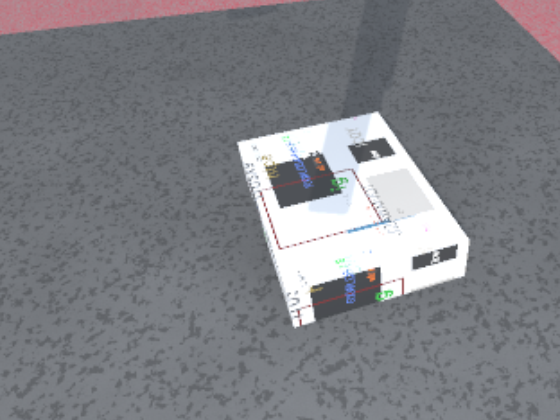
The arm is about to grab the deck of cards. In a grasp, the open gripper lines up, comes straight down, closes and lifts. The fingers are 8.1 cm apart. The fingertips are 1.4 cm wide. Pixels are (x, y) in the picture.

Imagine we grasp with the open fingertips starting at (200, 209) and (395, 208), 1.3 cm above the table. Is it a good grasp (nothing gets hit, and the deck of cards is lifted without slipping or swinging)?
No
